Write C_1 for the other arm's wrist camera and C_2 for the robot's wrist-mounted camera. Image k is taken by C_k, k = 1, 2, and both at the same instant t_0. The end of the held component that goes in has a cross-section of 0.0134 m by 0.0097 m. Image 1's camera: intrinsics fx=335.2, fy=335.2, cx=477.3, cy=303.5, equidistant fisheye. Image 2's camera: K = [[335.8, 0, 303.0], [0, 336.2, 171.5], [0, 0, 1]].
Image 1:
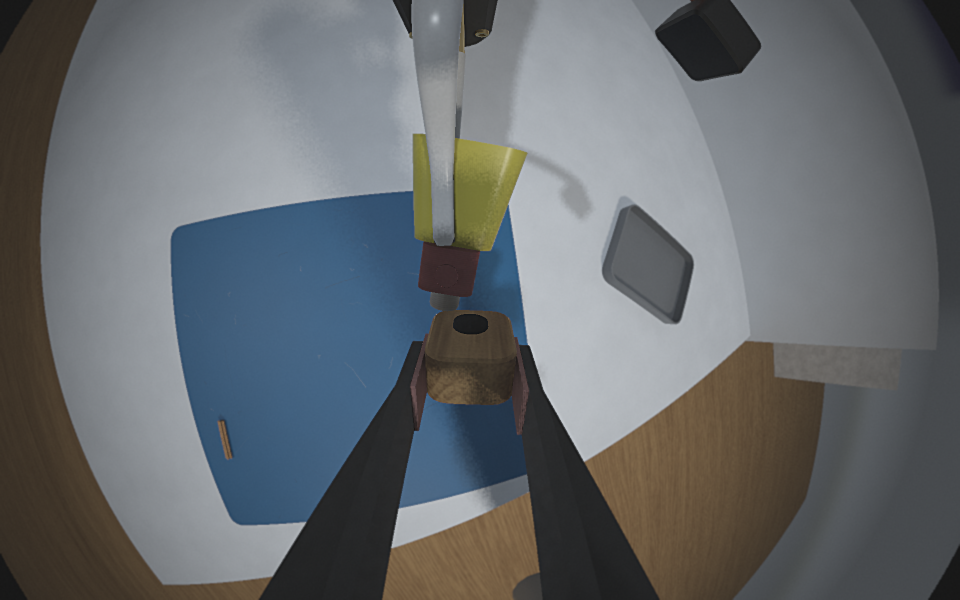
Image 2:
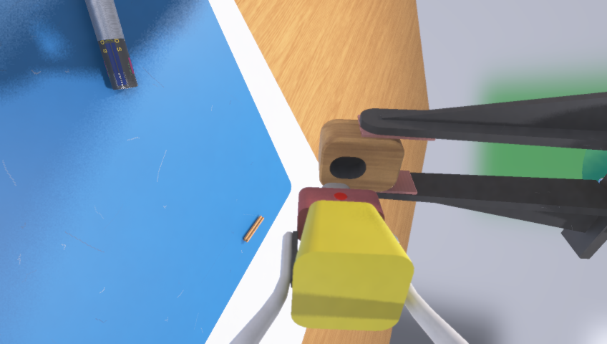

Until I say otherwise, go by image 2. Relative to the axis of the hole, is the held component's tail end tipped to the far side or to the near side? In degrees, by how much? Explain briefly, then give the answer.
If it were straight, the held component would be seen about 42° from end-on
It's seen about 34° from end-on
Its tail end leans 42 - 34 = 8° to the near side, so its tip points to the far side
Final answer: near side, 8 degrees

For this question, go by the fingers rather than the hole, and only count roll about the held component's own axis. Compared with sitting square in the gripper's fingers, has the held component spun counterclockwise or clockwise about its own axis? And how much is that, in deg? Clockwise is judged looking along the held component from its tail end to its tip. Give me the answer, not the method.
clockwise, 2 degrees

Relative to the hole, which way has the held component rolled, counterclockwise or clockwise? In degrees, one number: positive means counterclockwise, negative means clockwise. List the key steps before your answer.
Across its tip, its midline runs from [320, 191] to [350, 192]
Matched to the hole, that would run from [320, 191] to [350, 192]
So it's rolled about 0°
Final answer: 0

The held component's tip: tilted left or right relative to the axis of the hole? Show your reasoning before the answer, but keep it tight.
Tip at [335, 192]
50 mm back along its center line: [348, 287]
If it were straight, that would be at [345, 302]
The difference has a component of 4.6 px right
At about 3.37 px/mm, that's 4.6 / 3.37 = 1.4 mm
Its tail end leans asin(1.4 / 50) = 2° that way, so its tip points left
Final answer: left

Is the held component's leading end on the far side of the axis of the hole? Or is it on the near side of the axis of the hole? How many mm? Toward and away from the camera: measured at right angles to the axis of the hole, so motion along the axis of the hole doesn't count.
far side, 8.0 mm

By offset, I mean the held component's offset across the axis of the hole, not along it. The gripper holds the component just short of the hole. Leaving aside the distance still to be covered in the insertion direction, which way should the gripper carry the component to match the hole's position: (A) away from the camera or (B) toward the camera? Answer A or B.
B

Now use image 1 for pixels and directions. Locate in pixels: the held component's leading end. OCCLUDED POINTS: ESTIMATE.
[444, 303]

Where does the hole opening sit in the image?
[470, 323]

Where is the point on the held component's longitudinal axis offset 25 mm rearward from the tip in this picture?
[455, 231]

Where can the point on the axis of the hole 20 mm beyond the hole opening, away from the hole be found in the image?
[472, 265]

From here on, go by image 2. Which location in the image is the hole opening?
[347, 168]

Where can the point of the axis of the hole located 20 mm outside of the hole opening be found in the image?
[353, 201]

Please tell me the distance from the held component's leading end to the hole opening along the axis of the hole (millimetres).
5.0 mm

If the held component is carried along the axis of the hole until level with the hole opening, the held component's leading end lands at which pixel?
[334, 184]

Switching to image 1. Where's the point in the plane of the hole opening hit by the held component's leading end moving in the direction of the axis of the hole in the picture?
[444, 316]
